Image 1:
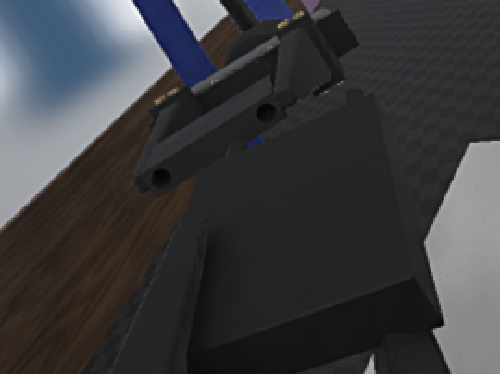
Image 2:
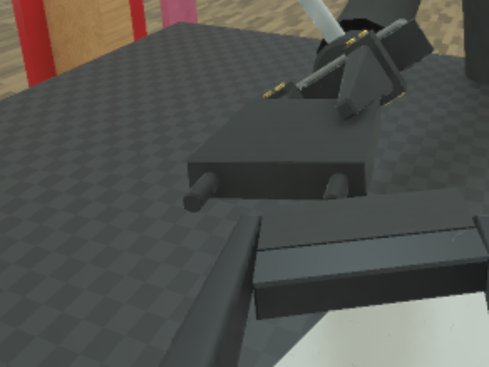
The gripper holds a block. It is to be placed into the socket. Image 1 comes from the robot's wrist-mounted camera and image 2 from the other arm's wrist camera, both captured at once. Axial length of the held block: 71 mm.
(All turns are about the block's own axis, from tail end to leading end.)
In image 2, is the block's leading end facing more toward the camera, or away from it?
Toward
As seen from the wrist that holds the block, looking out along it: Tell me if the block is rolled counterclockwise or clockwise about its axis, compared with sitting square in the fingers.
Counterclockwise
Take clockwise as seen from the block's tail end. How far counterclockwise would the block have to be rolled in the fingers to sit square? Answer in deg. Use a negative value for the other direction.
-30
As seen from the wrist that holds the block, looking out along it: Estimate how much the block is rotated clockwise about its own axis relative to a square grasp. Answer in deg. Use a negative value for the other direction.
-30
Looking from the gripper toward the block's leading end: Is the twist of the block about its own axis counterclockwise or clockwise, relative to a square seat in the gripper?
Counterclockwise
